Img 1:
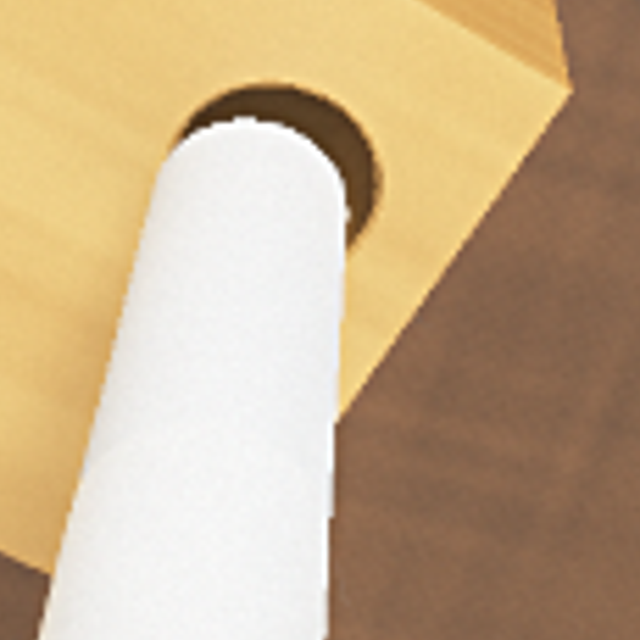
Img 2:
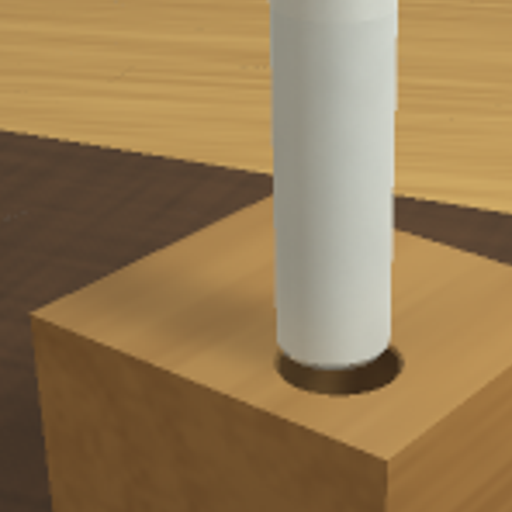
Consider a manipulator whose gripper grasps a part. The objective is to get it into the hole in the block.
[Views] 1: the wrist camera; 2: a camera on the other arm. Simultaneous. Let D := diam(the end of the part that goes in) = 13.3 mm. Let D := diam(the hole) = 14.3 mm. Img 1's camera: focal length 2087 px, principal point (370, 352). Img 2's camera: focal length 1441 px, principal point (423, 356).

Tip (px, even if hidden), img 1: (250, 204)
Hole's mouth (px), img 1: (273, 185)
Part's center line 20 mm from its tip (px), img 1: (228, 344)
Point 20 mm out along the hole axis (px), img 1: (255, 321)
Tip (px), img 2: (333, 344)
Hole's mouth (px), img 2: (339, 361)
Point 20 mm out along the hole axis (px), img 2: (339, 204)
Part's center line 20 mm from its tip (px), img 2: (333, 186)
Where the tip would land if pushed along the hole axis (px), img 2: (333, 355)
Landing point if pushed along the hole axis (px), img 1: (251, 195)
